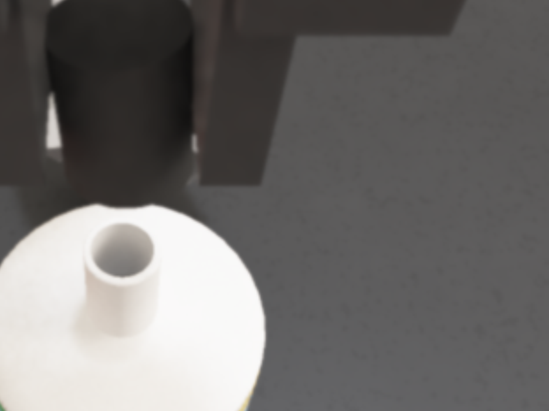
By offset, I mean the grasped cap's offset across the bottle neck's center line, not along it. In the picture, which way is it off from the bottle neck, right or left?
right
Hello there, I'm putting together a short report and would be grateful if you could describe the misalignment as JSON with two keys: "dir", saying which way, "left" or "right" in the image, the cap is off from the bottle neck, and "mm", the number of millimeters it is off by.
{"dir": "right", "mm": 1}
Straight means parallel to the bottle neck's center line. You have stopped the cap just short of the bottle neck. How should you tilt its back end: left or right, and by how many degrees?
Right, 4.1°
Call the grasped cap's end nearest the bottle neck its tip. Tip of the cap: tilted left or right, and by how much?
Right by 4.1°
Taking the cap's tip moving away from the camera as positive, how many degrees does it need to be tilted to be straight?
7.0°
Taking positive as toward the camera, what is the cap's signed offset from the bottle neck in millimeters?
+8 mm
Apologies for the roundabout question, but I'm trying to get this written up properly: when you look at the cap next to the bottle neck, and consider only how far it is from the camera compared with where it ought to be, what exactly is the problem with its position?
It's too close to the camera
